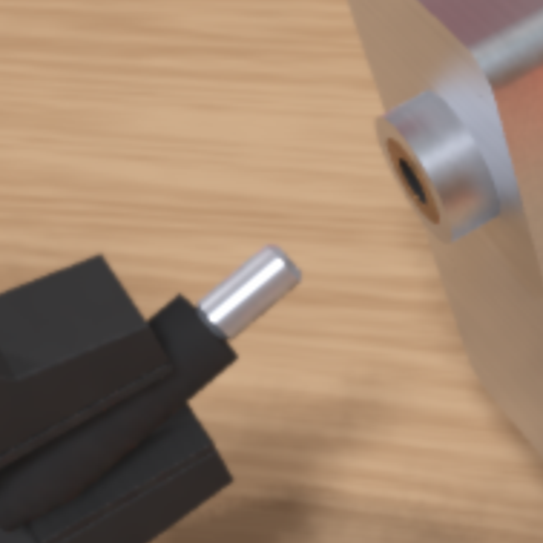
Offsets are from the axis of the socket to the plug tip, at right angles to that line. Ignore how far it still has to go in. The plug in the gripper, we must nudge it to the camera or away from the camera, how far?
To the camera, 3 mm.
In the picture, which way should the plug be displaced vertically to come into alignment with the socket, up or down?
Up
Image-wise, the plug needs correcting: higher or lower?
Higher
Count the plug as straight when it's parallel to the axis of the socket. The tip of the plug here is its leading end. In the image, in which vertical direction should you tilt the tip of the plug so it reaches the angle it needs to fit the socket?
Down
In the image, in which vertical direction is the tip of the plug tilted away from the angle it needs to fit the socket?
Up
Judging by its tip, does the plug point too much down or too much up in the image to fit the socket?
up
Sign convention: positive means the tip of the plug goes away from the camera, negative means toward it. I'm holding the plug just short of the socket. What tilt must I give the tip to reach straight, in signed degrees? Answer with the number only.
9
